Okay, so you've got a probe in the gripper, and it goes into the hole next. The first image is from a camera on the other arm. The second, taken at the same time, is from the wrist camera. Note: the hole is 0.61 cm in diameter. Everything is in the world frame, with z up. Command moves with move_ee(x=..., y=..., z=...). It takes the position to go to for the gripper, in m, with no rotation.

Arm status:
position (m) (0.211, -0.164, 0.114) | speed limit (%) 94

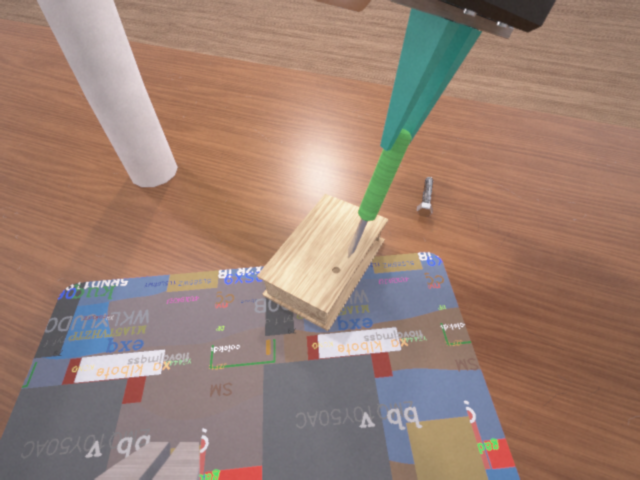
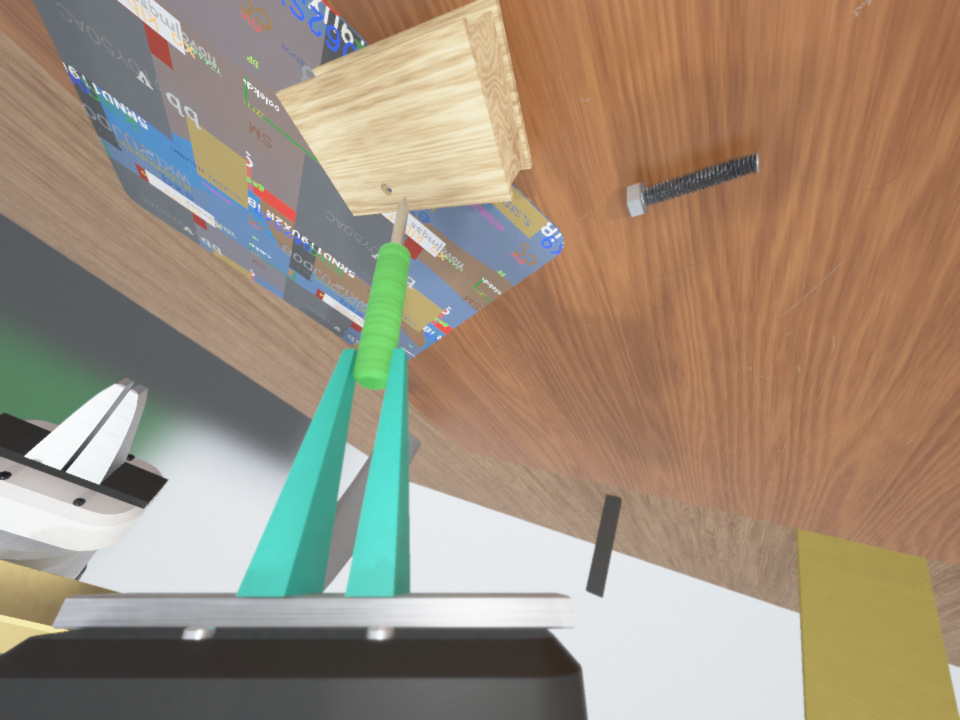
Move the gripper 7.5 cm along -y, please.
move_ee(x=0.211, y=-0.239, z=0.114)
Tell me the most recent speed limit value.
94%
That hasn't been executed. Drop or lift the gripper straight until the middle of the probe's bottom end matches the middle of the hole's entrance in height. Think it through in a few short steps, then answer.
Now at (0.211, -0.164, 0.114)
Move by (0.000, 0.000, -0.003)
x: 0.211 + 0.000 = 0.211
y: -0.164 + 0.000 = -0.164
z: 0.114 - 0.003 = 0.111
Final answer: move_ee(x=0.211, y=-0.164, z=0.111)
